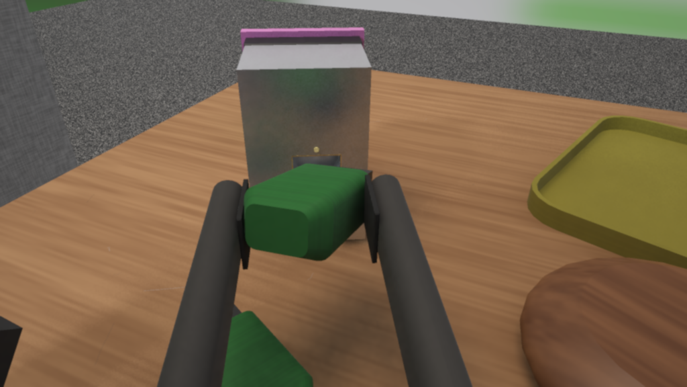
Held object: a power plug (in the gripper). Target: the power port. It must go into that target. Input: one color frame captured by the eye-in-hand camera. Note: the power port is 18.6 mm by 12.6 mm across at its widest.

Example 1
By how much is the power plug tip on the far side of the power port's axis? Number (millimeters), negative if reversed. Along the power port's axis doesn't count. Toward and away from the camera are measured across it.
-10
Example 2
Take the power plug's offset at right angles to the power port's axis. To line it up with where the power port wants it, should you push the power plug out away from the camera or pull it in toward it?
Push out
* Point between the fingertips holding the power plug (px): (308, 200)
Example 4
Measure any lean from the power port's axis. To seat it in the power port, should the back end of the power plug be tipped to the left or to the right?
right
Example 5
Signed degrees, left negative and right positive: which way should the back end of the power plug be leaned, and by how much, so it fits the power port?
+22.3°
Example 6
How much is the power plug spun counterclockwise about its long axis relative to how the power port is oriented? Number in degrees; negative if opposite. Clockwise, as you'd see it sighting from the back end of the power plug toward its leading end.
0.0
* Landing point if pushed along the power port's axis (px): (339, 145)
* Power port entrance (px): (316, 170)
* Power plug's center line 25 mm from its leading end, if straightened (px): (353, 229)
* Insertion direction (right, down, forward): [-0.08, -0.52, 0.85]
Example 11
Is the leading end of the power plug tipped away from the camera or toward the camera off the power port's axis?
Away
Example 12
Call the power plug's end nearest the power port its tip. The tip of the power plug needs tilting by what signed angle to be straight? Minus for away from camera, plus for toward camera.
+20.2°
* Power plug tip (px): (345, 184)
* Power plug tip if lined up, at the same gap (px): (320, 212)
